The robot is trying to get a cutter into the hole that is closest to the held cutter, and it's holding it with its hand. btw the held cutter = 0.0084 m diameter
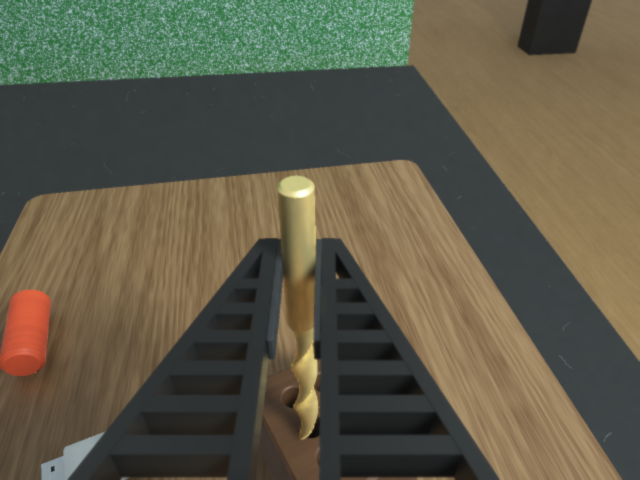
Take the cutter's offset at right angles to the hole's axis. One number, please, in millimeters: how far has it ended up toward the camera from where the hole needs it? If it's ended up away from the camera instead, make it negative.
+2.3 mm
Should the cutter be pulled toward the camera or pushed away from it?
pushed
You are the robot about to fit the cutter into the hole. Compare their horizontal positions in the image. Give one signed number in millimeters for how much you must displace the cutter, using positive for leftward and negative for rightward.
-1.5 mm
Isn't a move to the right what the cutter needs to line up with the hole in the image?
Yes
